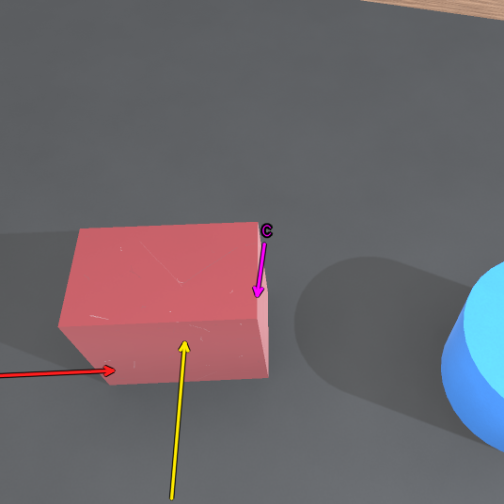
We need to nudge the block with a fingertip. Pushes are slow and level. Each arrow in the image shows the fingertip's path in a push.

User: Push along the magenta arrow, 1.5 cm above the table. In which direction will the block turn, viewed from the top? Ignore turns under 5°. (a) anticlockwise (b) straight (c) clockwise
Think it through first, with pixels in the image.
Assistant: The push goes from (264, 243) to (257, 295).
In the image, it goes mostly down.
The center of mass is at (179, 307). Projected to the push's height, it's at (185, 321).
The push's line passes right of the center of mass.
Pushing down, right of the center of mass, turns it clockwise.
Answer: c
